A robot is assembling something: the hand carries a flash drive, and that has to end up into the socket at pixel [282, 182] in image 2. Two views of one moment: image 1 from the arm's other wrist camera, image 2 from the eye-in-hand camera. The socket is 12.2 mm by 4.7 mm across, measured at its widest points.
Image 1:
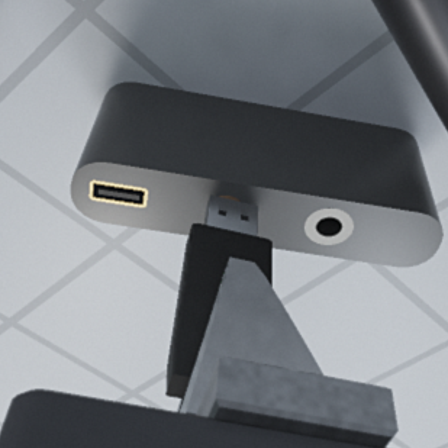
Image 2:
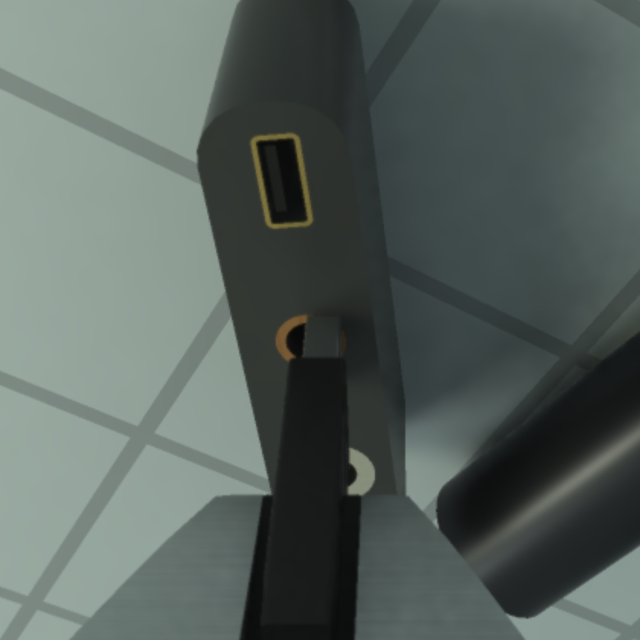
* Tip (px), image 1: (232, 206)
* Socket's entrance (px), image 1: (118, 194)
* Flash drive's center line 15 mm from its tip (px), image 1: (228, 250)
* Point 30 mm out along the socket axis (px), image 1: (90, 288)
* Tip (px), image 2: (325, 349)
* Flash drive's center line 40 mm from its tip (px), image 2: (306, 586)
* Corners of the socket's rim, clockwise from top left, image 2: (255, 140), (294, 137), (308, 221), (271, 224)
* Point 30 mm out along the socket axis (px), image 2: (259, 338)
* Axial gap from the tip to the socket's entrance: 0 mm
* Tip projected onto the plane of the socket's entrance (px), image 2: (325, 348)
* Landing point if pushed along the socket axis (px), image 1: (232, 206)

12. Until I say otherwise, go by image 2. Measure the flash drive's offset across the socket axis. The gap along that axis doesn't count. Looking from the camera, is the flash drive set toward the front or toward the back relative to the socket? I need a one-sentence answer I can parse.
It is set toward the back.

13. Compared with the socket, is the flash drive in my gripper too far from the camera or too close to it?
It's too far from the camera.

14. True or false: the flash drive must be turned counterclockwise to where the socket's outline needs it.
True

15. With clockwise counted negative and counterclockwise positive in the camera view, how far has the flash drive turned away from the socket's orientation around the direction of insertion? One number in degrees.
-5°

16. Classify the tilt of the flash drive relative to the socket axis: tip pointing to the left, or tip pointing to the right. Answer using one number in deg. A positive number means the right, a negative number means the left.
0

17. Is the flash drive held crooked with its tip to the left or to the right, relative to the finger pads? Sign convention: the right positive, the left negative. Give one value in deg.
0

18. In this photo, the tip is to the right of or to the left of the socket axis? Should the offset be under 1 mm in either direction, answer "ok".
Right

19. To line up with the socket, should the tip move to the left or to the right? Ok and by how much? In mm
Left, 8 mm
